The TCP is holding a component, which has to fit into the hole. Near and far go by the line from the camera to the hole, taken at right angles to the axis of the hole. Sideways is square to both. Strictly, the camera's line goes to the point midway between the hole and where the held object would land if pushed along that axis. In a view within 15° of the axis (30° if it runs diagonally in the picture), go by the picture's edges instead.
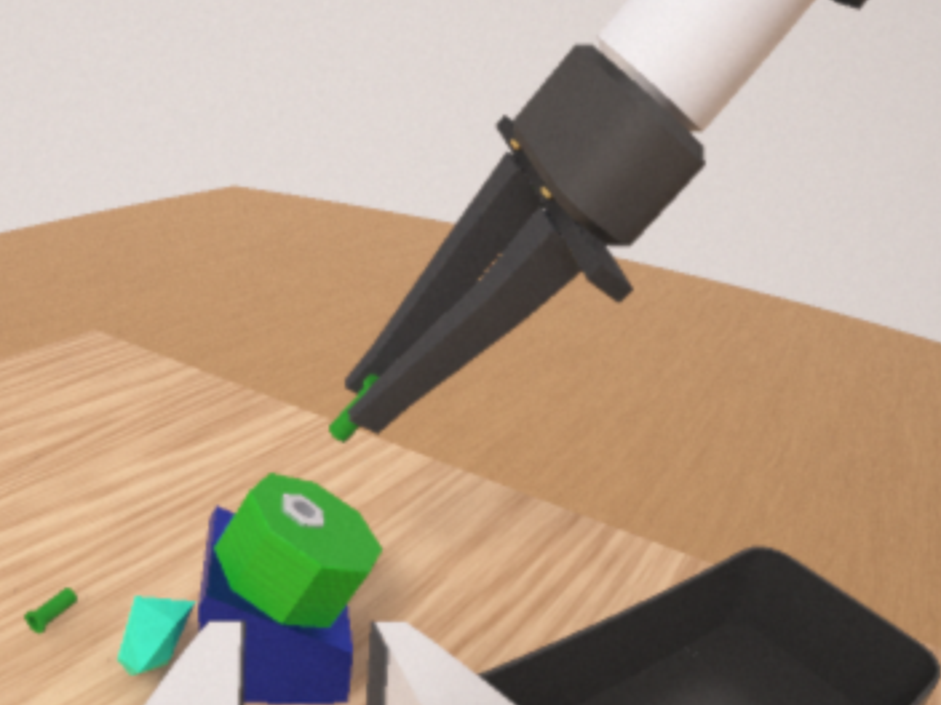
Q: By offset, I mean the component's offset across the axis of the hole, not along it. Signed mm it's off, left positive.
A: 5 mm
